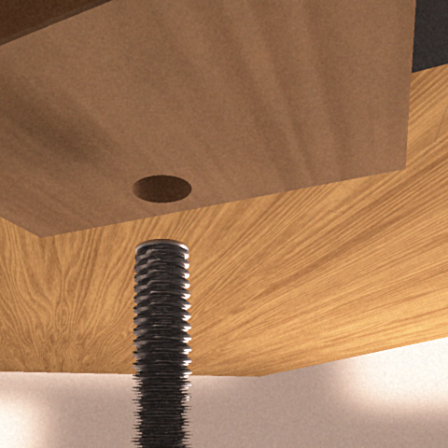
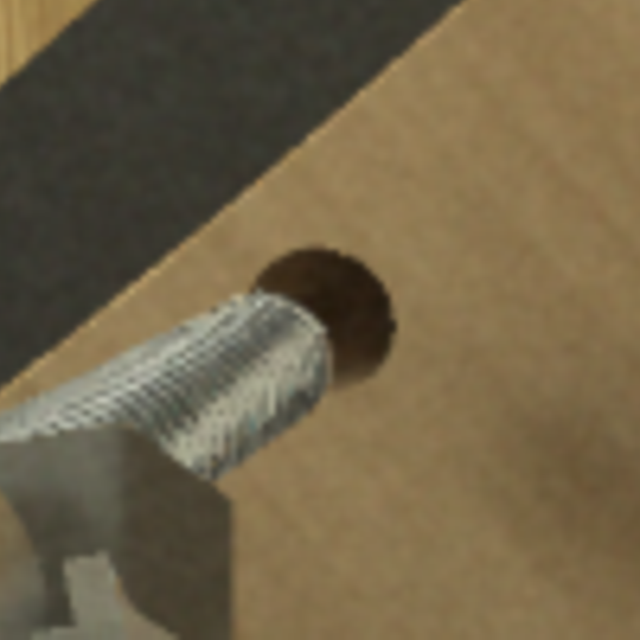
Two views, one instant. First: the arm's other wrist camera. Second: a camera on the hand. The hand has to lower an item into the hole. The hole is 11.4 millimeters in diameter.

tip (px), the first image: [161, 247]
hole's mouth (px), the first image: [161, 189]
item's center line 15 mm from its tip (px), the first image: [161, 332]
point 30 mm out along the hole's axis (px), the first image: [161, 352]
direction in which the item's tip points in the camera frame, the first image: [0.00, -0.92, 0.39]
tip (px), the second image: [265, 359]
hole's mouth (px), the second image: [319, 321]
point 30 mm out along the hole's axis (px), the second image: [162, 419]
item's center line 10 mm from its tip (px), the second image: [212, 392]
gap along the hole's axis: 11.8 mm
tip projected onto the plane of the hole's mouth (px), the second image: [319, 324]
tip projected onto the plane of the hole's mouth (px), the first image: [161, 189]

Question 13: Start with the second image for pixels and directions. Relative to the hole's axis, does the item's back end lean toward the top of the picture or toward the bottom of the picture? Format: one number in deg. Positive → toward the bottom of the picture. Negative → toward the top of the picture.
-0.2
